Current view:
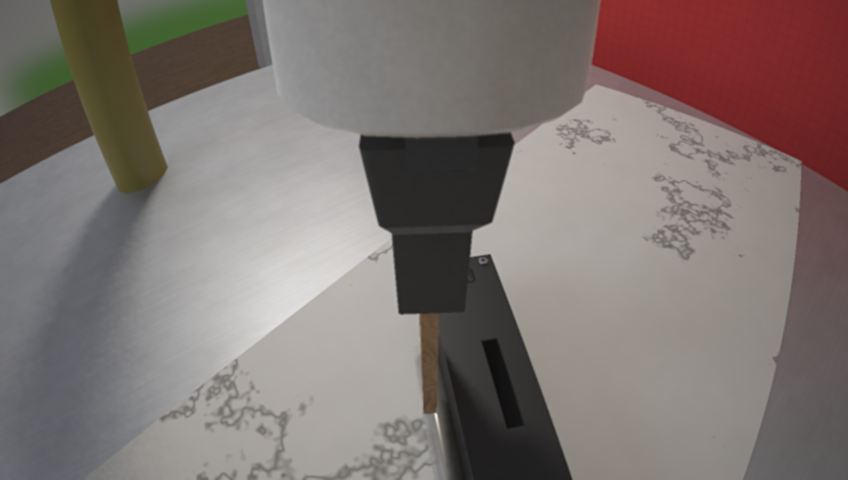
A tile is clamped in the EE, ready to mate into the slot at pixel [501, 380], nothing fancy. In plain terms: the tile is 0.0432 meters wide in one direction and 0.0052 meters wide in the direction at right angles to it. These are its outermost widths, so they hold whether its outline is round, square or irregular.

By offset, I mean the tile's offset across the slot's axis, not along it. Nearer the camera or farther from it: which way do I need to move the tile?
Nearer the camera.

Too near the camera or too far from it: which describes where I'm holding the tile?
Too far from it.

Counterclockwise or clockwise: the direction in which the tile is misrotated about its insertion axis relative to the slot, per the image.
clockwise

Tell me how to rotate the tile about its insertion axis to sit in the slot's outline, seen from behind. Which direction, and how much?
Counterclockwise, 7 degrees

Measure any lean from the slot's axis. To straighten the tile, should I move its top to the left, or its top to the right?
Top to the left

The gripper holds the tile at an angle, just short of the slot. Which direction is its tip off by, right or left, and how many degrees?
Left, 2 degrees

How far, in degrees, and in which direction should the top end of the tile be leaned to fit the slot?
2° to the left

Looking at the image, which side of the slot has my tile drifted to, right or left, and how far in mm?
Left, 31.6 mm

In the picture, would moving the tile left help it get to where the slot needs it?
No

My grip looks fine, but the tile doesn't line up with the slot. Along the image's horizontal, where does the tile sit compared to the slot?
To the left of it.
